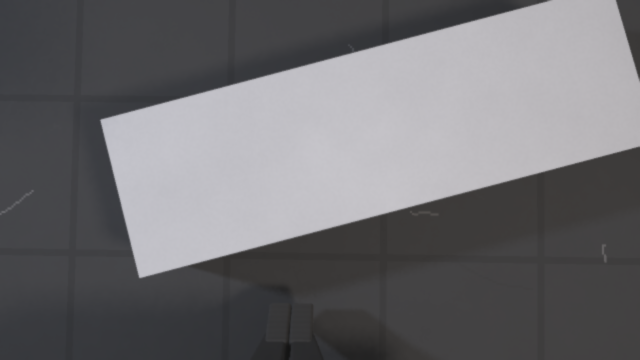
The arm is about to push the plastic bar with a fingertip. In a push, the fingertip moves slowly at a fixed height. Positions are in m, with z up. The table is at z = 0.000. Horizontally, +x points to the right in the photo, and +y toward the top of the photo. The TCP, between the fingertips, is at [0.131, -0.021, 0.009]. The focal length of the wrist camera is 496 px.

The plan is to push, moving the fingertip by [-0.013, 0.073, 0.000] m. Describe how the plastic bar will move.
It slides, and turns clockwise by about 40° (seen from above).
